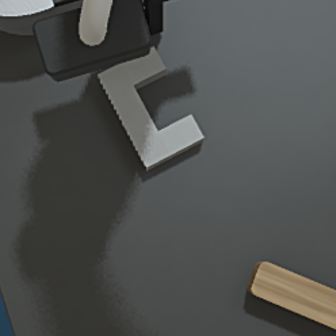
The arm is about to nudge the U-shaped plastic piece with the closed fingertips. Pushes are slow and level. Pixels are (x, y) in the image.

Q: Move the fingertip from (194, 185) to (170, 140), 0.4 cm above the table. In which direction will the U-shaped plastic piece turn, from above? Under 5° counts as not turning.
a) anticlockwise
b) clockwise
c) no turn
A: c
